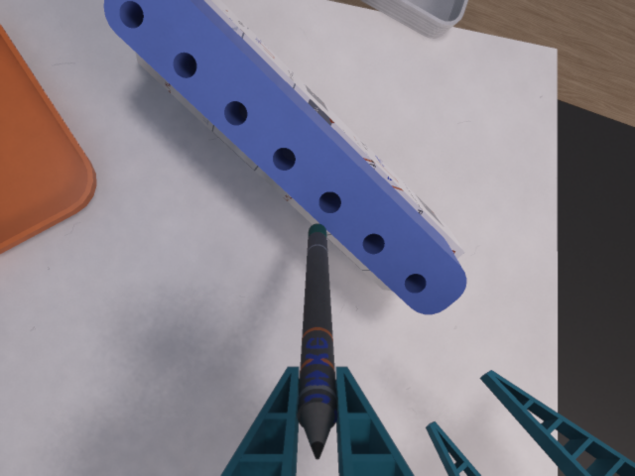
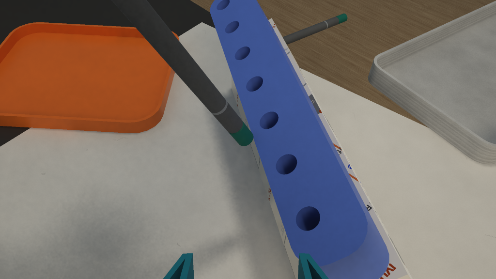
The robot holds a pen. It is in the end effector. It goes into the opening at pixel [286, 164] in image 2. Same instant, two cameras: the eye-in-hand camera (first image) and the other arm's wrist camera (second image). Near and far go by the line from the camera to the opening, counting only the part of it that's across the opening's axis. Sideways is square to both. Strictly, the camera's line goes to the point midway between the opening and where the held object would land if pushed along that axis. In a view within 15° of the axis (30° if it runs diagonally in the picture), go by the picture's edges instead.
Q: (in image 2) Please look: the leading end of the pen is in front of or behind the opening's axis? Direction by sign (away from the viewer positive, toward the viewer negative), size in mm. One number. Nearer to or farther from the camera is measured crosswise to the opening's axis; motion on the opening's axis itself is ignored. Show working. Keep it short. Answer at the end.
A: Image 2: leading end at (246, 139), opening at (286, 164)
Image 1: leading end at (317, 231), opening at (373, 244)
Let g be the gap along the axis, d the offset away from image 2's camera, and s the offset to the right in image 2
s ≈ -6.3 mm
In image 2 it looks 21.7 mm out along the axis: 0.59 g + 0.8 d + 0.02 s = 21.7
In image 1 it looks -9.1 mm out along the axis: 0.34 g - 0.55 d - 0.76 s = -9.1
Solving: g = 1.5 mm, d = 26.2 mm
Answer: +26.2
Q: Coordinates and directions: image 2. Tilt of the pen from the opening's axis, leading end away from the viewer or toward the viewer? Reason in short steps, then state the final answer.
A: Leading end at (246, 139)
50 mm back along its center line: (193, 77)
If it were straight, that would be at (187, 76)
The difference has a component of 4.6 px toward the viewer
At about 1.49 px/mm, that's 4.6 / 1.49 = 3.1 mm
Its tail end leans asin(3.1 / 50) = 4° that way, so its leading end points away from the viewer
Answer: Away
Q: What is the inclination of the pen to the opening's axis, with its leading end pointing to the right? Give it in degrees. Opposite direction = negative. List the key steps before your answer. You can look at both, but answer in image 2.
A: Leading end at (246, 139)
50 mm back along its center line: (193, 77)
If it were straight, that would be at (187, 76)
The difference has a component of 4.1 px to the right
At about 2.55 px/mm, that's 4.1 / 2.55 = 1.6 mm
Its tail end leans asin(1.6 / 50) = 2° that way, so its leading end points to the left
Answer: -2
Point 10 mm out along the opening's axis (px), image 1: (374, 251)
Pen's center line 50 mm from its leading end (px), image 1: (317, 275)
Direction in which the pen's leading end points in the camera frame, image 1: [0.00, -0.33, 0.95]
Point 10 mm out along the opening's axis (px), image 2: (277, 153)
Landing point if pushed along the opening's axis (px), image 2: (247, 141)
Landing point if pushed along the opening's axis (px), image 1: (317, 230)
